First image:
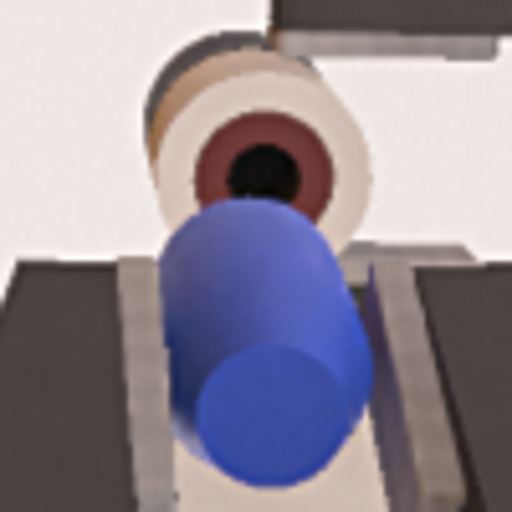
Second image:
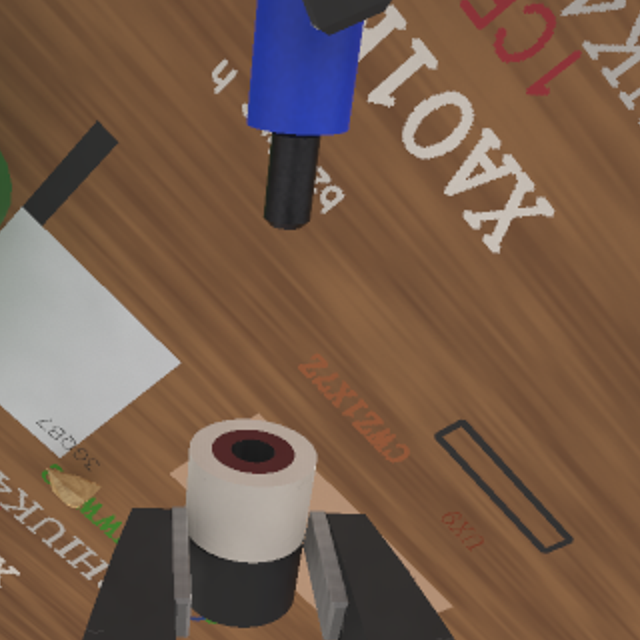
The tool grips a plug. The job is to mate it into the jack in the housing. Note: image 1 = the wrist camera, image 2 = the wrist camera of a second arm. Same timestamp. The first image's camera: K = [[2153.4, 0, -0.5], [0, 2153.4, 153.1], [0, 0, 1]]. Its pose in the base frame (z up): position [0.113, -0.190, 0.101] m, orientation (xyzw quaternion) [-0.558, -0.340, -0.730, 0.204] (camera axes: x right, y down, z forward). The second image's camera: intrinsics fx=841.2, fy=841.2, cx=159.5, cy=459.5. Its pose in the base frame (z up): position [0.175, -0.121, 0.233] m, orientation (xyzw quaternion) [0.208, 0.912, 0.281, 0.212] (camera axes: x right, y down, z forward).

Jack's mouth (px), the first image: [263, 179]
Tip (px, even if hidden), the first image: [237, 246]
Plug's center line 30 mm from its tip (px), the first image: [265, 388]
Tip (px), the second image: [286, 225]
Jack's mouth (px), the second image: [253, 450]
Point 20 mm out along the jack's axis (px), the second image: [269, 308]
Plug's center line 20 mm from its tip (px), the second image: [307, 35]
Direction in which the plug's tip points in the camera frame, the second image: [-0.04, 0.86, 0.51]
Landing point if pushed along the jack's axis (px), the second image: [260, 433]
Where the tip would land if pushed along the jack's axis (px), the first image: [205, 159]

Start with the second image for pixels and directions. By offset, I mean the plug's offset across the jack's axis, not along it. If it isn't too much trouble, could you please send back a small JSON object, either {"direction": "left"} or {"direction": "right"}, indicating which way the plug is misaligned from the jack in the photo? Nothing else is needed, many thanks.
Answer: {"direction": "right"}

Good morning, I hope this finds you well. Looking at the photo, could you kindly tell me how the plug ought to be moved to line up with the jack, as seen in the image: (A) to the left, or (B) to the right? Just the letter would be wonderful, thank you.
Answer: A

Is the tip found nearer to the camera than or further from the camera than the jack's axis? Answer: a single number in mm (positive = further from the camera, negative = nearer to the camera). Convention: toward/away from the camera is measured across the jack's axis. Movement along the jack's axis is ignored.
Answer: +4.7

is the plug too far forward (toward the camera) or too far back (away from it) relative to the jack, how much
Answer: too far back, 4.7 mm

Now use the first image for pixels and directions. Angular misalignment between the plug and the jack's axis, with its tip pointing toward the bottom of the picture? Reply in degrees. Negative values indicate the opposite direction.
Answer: 0
